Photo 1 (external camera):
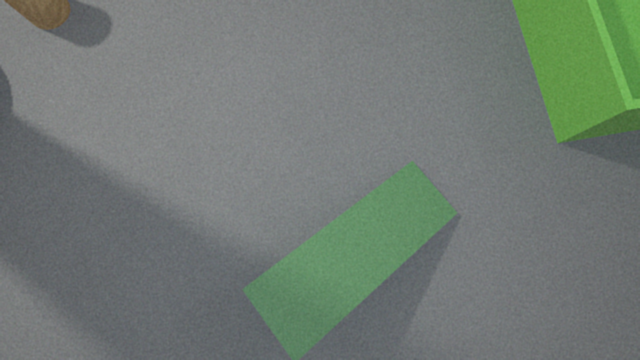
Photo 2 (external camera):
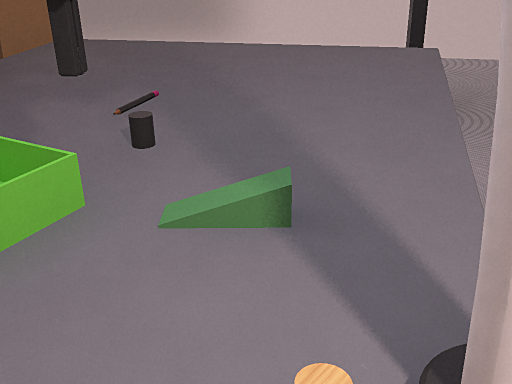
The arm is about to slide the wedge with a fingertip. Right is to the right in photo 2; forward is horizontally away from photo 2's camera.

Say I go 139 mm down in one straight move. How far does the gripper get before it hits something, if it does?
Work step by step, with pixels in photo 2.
Path of the gripper's tip: [73, 74] to [103, 259]
Height above the table: 132 mm to -7 mm
After 133 mm, a finger hits the table at [109, 253].
Answer: About 133 mm
